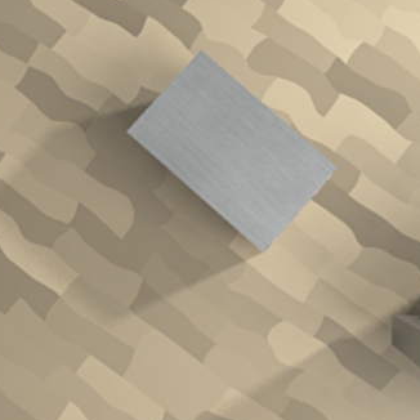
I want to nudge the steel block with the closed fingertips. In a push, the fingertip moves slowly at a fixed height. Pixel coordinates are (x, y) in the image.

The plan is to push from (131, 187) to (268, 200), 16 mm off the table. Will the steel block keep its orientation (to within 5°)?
No
